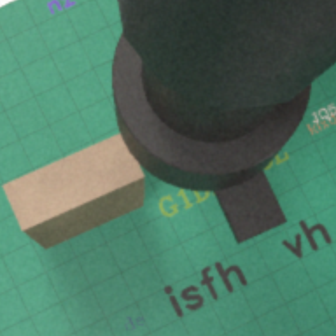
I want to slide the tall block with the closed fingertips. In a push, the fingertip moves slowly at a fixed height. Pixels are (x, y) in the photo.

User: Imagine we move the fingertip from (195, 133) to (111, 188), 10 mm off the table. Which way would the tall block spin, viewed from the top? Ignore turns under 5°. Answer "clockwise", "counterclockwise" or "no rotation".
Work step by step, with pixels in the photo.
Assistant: In the photo, it goes mostly left.
The center of mass is at (80, 196). Projected to the push's height, it's at (85, 206).
The push's line passes through the center of mass.
Pushing left, through the center of mass, slides it with almost no turn.
Answer: no rotation
